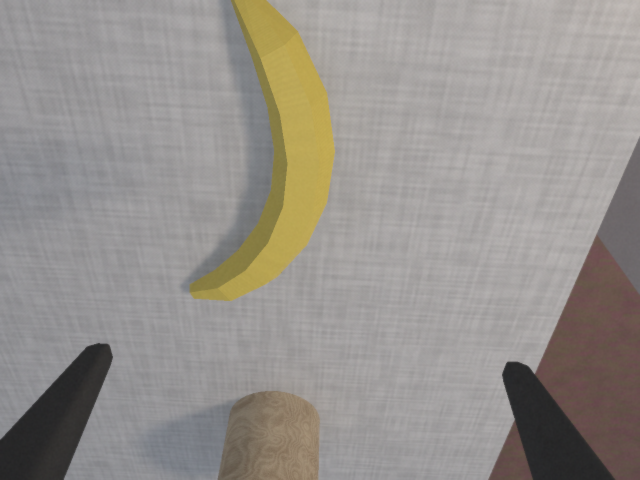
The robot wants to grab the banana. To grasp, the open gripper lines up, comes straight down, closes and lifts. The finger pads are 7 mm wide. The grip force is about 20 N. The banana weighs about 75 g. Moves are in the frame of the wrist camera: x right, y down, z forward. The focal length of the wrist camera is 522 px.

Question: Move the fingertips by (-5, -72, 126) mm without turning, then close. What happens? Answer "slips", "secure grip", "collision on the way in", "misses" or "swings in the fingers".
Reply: secure grip

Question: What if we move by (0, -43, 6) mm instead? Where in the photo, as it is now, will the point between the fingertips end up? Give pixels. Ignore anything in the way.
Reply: (309, 185)

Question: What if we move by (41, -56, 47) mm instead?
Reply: (435, 161)

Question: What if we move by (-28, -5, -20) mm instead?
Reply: (169, 356)

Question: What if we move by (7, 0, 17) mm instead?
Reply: (335, 346)

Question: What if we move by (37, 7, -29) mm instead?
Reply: (500, 434)

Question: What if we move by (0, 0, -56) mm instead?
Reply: (299, 454)

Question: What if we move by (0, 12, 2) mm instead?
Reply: (308, 404)
